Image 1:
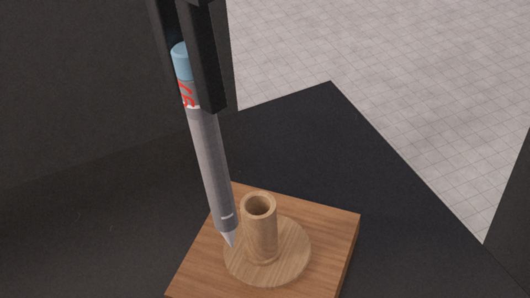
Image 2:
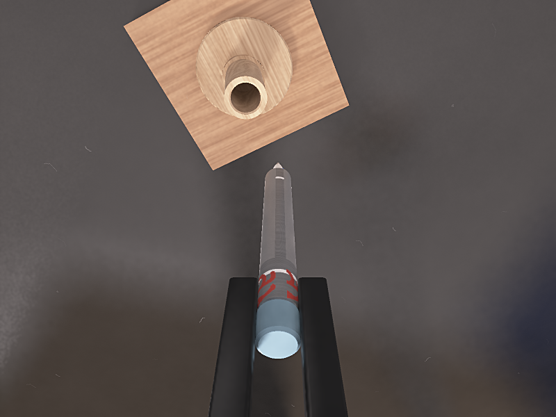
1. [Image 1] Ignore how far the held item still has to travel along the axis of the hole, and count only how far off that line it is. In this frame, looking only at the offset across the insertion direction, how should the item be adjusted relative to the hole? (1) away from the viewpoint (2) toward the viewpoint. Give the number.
1

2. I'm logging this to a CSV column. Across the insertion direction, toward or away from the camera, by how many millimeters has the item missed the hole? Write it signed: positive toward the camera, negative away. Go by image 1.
34.2

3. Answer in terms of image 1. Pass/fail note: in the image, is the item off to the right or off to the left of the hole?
Off to the left

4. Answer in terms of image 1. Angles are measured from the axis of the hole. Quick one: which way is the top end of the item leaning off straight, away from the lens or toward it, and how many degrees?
Away from the lens, 5°

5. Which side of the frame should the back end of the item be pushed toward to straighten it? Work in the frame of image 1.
Right
